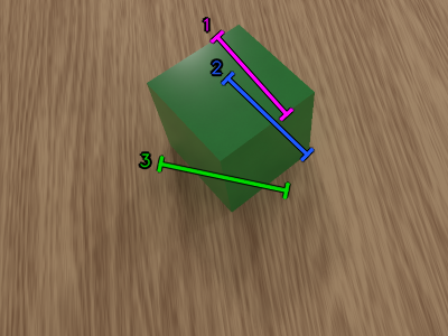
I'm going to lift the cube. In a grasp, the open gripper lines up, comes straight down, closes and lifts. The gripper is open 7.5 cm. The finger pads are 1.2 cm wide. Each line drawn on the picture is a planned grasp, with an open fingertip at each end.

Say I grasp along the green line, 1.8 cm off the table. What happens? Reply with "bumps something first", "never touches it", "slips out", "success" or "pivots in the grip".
slips out
